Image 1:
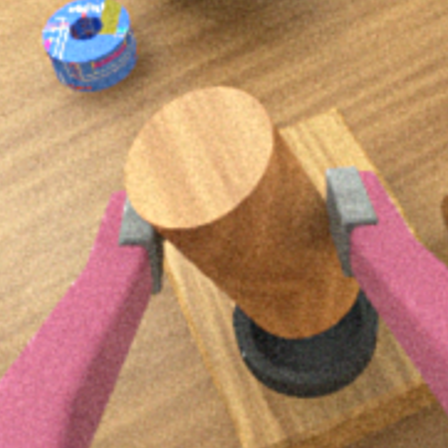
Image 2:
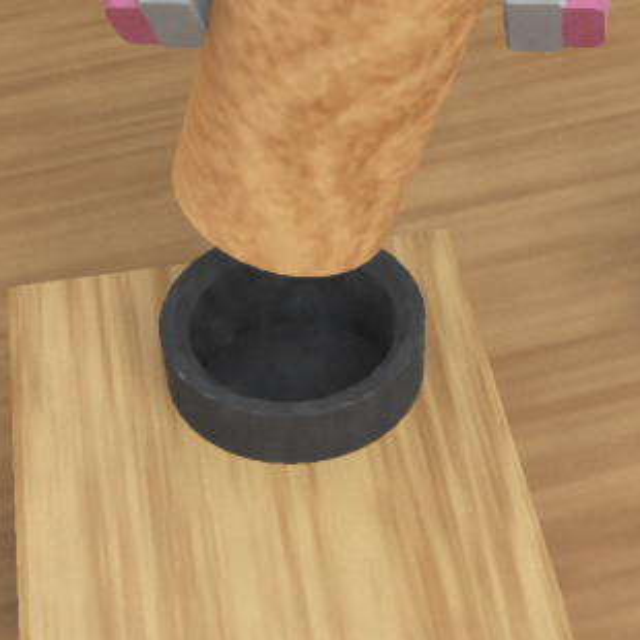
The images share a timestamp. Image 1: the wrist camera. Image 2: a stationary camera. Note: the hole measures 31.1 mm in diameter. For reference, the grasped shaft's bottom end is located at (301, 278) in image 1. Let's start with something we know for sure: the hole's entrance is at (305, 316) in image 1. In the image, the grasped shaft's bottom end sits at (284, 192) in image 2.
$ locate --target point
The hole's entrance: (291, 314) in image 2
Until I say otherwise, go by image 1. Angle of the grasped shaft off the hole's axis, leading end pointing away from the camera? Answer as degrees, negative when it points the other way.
1.0
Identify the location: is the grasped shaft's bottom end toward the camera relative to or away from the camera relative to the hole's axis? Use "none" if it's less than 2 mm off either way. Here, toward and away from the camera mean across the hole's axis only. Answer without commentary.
none
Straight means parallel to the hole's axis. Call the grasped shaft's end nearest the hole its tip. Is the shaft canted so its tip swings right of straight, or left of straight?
Right
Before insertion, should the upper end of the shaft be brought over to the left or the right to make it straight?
right
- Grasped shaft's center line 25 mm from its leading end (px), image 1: (263, 234)
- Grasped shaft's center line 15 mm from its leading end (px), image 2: (311, 107)
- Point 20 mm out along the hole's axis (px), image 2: (284, 210)
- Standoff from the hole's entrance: 23.0 mm
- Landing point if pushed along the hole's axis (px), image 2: (292, 313)
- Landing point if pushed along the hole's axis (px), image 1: (305, 316)
